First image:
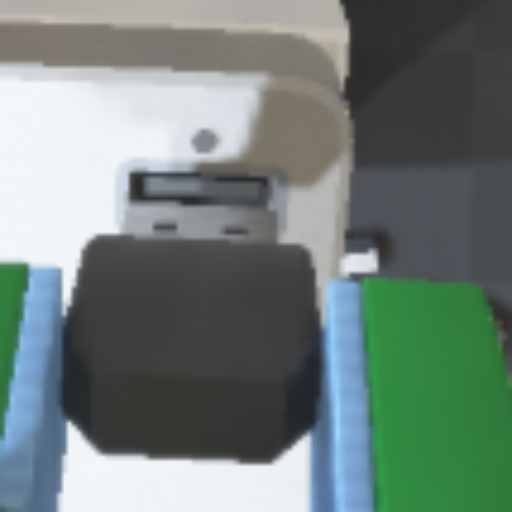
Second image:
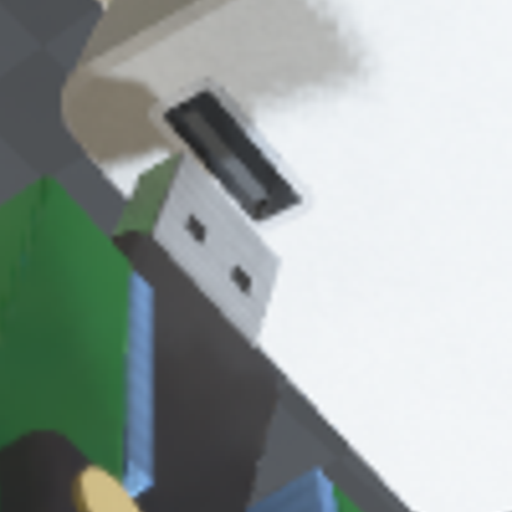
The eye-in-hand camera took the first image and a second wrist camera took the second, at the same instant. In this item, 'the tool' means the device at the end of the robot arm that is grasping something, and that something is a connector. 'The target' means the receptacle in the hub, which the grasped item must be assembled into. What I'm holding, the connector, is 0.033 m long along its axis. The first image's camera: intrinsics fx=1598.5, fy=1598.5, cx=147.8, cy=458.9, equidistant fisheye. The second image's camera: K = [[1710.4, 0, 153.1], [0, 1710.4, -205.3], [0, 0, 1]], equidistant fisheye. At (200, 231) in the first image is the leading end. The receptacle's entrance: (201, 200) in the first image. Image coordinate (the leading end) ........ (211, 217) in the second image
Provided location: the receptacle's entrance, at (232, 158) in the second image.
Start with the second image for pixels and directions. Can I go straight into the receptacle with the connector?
Yes. It's lined up and straight, so slide it straight in.
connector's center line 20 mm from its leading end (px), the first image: (193, 331)
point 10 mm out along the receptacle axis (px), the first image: (199, 242)
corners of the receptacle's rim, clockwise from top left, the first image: (128, 170), (277, 177), (273, 231), (127, 224)
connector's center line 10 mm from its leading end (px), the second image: (180, 304)
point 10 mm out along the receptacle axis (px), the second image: (204, 237)
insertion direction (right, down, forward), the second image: [0.24, -0.40, 0.88]
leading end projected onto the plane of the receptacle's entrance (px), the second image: (232, 158)
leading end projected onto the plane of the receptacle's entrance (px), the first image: (201, 200)
